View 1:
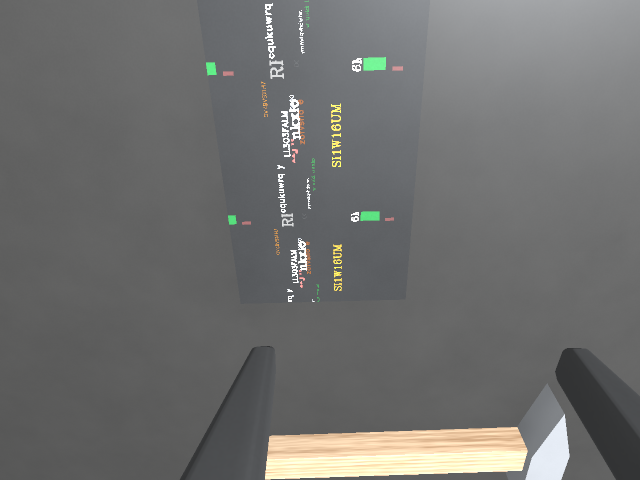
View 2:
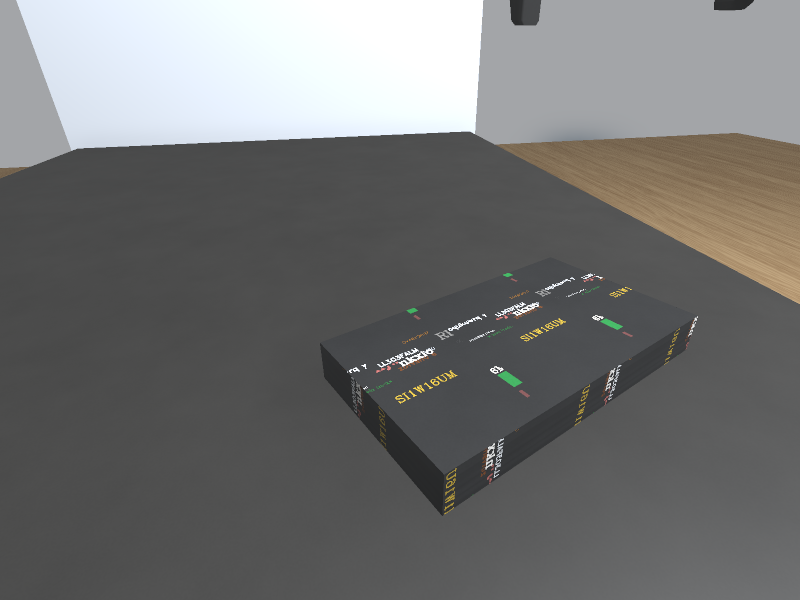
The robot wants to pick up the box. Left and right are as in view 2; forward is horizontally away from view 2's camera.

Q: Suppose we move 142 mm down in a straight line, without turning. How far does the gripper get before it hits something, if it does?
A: About 133 mm
